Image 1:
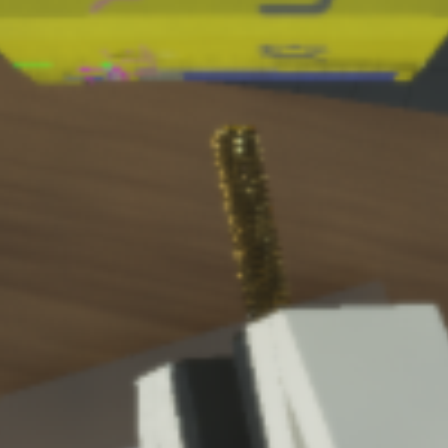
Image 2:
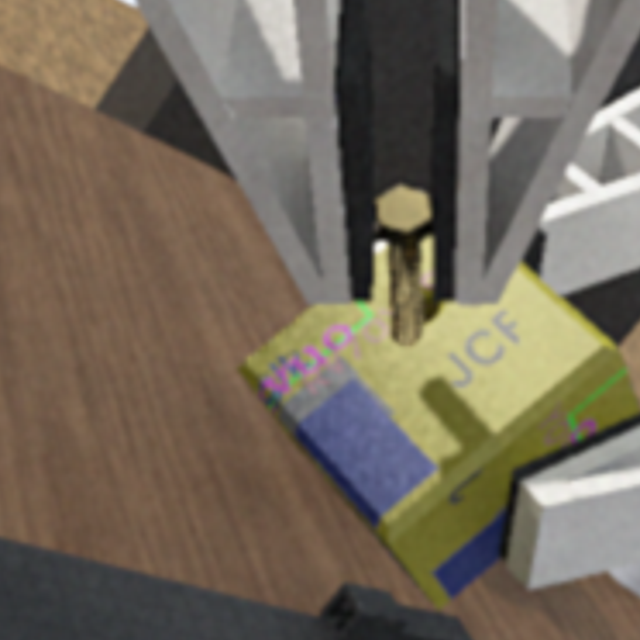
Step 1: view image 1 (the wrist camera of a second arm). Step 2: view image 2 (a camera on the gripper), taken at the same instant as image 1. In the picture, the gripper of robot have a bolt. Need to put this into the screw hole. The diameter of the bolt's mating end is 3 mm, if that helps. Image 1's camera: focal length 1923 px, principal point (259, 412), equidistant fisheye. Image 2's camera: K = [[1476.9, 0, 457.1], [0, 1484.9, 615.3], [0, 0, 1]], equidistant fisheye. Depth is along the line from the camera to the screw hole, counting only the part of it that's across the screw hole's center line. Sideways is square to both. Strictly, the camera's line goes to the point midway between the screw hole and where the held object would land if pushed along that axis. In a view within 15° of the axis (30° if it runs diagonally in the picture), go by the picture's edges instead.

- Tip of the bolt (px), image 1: (233, 132)
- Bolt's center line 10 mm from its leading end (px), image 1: (265, 287)
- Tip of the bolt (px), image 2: (406, 333)

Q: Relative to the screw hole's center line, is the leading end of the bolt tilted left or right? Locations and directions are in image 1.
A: Left

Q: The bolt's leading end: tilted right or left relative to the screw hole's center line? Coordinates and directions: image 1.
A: Left
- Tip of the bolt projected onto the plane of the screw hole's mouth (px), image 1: (233, 61)

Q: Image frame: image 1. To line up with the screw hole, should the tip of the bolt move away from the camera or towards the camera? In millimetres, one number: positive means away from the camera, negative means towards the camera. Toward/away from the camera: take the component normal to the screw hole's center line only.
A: -3.5
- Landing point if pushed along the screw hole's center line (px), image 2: (421, 359)
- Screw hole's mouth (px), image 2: (421, 306)
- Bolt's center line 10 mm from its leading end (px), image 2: (405, 268)

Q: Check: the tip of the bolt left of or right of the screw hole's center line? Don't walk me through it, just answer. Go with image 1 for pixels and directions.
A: Right

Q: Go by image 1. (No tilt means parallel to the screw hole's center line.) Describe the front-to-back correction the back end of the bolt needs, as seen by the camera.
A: Leaning away from the camera

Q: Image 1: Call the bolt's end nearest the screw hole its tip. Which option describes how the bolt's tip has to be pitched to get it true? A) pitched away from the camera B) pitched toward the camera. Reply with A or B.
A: B
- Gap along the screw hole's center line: 4.4 mm
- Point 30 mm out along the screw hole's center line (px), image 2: (307, 97)
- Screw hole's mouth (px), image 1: (150, 55)
